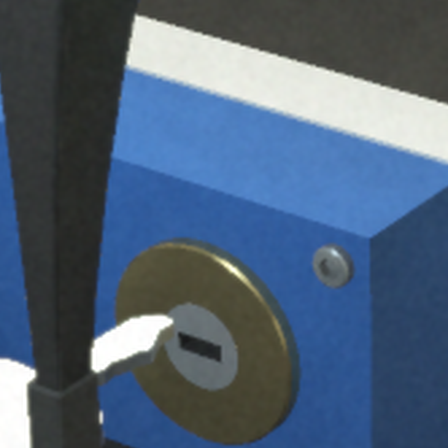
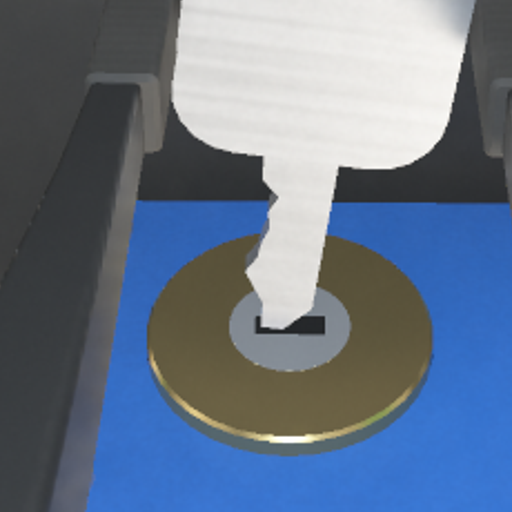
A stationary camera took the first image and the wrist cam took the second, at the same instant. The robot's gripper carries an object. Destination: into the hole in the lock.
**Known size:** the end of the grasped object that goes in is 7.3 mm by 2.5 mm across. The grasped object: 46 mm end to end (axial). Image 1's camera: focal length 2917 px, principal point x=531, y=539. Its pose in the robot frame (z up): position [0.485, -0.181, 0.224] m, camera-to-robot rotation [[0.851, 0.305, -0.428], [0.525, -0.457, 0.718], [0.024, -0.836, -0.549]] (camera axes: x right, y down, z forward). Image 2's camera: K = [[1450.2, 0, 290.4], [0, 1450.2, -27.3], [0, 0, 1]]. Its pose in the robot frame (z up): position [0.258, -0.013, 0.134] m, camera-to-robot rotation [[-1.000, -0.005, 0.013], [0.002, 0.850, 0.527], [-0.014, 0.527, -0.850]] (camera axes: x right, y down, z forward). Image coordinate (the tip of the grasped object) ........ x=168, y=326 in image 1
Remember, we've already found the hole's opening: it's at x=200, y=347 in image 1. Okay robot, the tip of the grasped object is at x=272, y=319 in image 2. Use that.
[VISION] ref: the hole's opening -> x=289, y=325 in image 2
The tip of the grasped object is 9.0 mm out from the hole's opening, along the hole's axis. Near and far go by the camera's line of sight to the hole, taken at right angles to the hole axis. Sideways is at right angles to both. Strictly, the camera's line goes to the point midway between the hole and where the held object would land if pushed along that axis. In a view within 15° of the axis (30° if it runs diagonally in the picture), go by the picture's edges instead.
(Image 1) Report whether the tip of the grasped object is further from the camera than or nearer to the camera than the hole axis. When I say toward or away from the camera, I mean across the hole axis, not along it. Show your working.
Image 1: tip at x=168, y=326, hole at x=200, y=347
Image 2: tip at x=272, y=319, hole at x=289, y=325
Let g be the gap along the axis, d the offset away from image 1's camera, and s the offset downward in image 1
s ≈ -4.9 mm
In image 1 it looks 2.0 mm out along the axis: 0.73 g + 0.68 d + 0.01 s = 2.0
In image 2 it looks -1.8 mm across the axis (right is positive): 0.76 d - 0.65 s = -1.8
Solving: g = 8.9 mm, d = -6.6 mm
Answer: Nearer

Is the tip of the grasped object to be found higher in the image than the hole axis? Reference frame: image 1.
Yes

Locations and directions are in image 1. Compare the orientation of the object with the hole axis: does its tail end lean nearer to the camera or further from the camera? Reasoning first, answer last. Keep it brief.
If it were straight, the object would be seen about 47° from end-on
It's seen about 56° from end-on
Its tail end leans 56 - 47 = 9° further from the camera, so its tip points nearer to the camera
Answer: Further
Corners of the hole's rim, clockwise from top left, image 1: x=178, y=331, x=221, y=345, x=222, y=363, x=179, y=348
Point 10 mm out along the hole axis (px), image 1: x=156, y=376
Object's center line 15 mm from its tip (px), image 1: x=88, y=373
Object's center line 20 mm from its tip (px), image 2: x=299, y=158
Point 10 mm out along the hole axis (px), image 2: x=289, y=256
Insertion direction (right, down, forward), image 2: [0.00, 0.85, 0.53]
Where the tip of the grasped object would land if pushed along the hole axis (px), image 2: x=272, y=381
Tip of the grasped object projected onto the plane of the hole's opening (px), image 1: x=207, y=300
